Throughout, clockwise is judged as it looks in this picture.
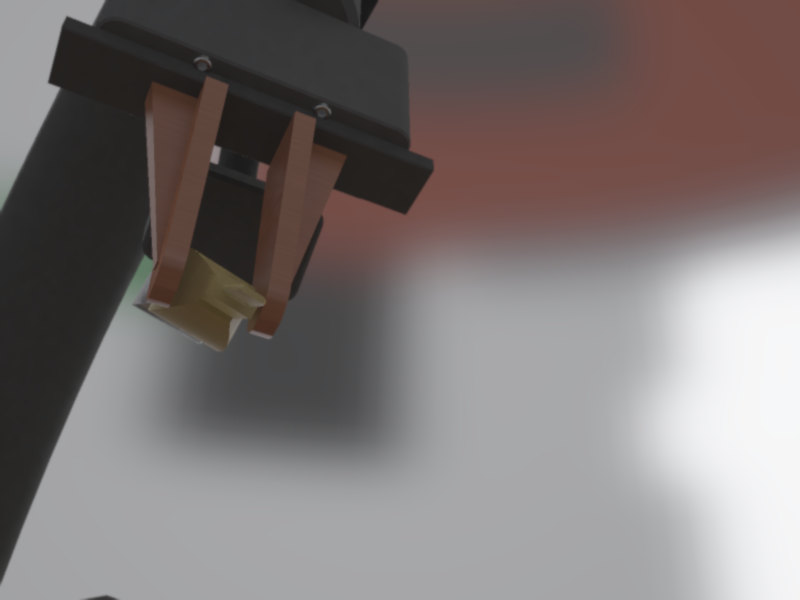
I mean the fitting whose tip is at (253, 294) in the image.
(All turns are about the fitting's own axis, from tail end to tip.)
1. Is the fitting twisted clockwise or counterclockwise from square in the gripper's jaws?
Clockwise

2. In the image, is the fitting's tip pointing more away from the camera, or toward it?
Toward

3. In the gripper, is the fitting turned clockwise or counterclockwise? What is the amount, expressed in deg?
Clockwise, 13 deg
